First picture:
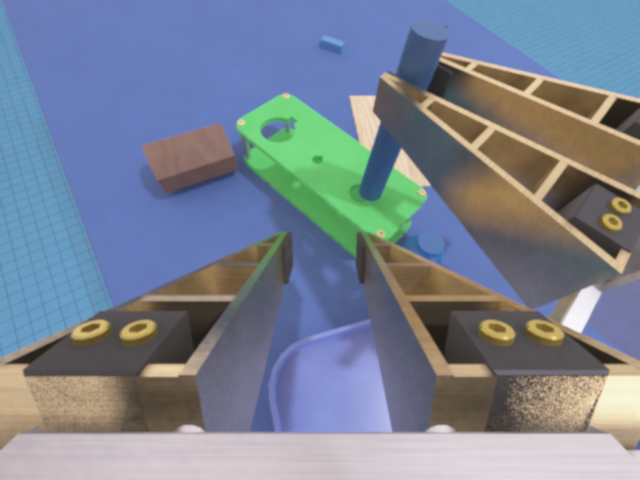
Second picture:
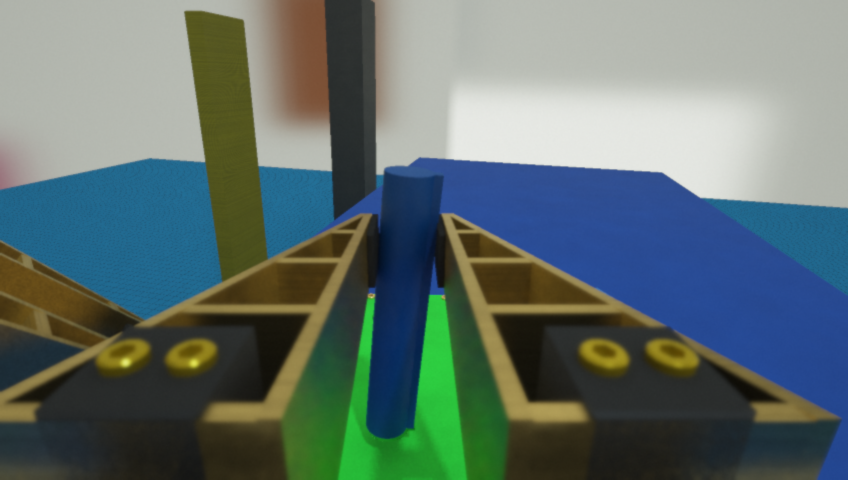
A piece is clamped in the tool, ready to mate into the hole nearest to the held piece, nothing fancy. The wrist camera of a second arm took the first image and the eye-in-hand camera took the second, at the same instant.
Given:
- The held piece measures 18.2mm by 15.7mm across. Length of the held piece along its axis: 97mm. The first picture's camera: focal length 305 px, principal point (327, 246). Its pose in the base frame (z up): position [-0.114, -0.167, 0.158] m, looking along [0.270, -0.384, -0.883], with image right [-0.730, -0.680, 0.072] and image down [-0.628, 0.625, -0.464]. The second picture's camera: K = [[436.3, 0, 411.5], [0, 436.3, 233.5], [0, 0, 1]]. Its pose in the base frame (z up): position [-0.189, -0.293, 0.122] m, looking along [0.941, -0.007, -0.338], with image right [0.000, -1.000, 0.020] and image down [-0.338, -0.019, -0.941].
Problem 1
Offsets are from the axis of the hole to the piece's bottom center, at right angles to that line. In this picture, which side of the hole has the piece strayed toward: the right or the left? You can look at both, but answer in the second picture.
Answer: It has strayed toward the left.
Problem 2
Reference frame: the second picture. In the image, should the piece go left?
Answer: No
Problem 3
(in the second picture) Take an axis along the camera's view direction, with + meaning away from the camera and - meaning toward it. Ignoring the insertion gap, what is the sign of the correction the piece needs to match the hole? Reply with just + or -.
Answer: +
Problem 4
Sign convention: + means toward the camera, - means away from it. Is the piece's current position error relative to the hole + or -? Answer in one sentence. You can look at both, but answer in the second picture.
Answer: The error is +.
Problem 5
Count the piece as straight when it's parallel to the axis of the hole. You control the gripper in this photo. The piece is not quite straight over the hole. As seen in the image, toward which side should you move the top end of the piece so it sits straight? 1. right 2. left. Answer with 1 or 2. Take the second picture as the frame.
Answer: 2
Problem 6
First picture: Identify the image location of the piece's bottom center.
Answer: (370, 192)
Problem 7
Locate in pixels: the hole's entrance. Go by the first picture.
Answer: (360, 193)
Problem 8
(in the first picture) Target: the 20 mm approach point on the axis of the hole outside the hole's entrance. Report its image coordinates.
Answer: (366, 173)
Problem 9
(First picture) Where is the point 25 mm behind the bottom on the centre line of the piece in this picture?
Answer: (380, 164)
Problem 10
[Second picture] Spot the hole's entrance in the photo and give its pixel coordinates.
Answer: (388, 425)
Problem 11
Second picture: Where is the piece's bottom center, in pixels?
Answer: (386, 422)
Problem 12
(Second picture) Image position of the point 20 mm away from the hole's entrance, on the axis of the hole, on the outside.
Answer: (388, 383)
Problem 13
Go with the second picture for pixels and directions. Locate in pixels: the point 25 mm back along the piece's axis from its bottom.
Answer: (391, 367)
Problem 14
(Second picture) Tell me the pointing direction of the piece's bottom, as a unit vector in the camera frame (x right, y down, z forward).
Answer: [-0.09, 0.94, 0.34]
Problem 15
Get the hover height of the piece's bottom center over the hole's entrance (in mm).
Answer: 7.5
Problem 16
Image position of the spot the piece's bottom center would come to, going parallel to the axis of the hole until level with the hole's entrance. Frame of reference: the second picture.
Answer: (386, 438)
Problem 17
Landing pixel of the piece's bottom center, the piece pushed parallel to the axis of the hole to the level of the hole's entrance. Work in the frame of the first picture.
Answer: (367, 199)
